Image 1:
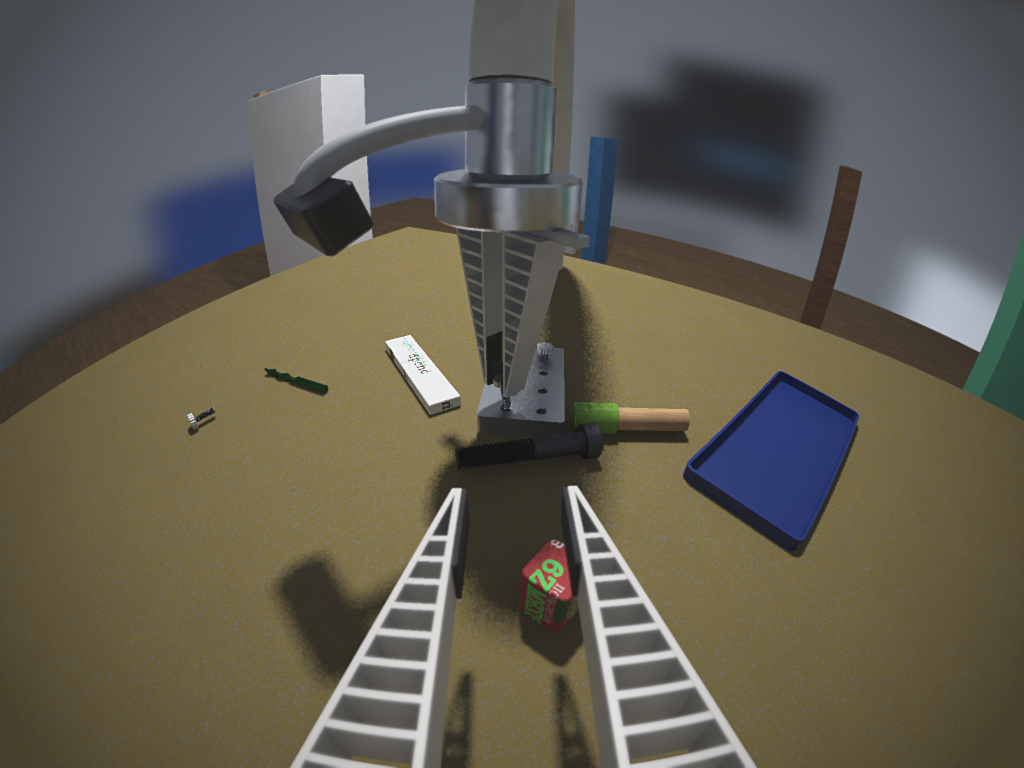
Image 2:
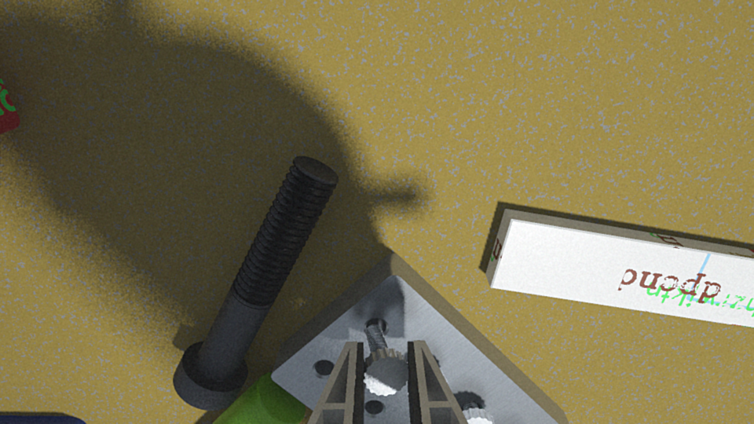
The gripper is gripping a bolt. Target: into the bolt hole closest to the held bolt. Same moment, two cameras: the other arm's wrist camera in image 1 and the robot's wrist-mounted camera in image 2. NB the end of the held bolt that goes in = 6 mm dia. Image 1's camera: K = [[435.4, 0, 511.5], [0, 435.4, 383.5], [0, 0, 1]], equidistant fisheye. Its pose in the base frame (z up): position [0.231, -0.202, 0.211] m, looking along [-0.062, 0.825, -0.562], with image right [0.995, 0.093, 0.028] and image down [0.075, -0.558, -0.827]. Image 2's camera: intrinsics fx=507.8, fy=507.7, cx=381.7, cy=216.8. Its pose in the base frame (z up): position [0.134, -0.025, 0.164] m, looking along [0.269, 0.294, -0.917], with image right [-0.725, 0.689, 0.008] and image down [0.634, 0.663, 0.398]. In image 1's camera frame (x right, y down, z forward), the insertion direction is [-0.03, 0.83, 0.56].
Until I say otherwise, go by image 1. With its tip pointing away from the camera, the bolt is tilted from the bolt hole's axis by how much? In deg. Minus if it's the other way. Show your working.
If it were straight, the bolt would be seen about 53° from end-on
It's seen about 59° from end-on
Its rear end leans 59 - 53 = 6° further from the camera, so its tip points nearer to the camera
Answer: -6
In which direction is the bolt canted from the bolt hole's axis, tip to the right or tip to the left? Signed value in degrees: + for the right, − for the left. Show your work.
Tip at (507, 407)
10 mm back along its center line: (505, 395)
If it were straight, that would be at (507, 396)
The difference has a component of 2.1 px to the left
At about 1.38 px/mm, that's 2.1 / 1.38 = 1.5 mm
Its rear end leans asin(1.5 / 10) = 9° that way, so its tip points to the right
Answer: 9
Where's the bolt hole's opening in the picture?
(505, 407)
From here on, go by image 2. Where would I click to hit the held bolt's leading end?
(373, 331)
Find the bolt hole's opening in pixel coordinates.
(376, 328)
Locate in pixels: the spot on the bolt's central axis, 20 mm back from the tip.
(384, 366)
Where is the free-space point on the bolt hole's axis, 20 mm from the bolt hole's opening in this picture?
(376, 366)
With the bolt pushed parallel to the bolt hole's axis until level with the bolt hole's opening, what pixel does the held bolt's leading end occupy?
(373, 330)
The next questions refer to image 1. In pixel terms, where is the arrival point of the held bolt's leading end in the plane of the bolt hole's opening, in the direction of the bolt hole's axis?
(507, 408)
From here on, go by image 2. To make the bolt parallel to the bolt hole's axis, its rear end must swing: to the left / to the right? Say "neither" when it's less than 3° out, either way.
Left
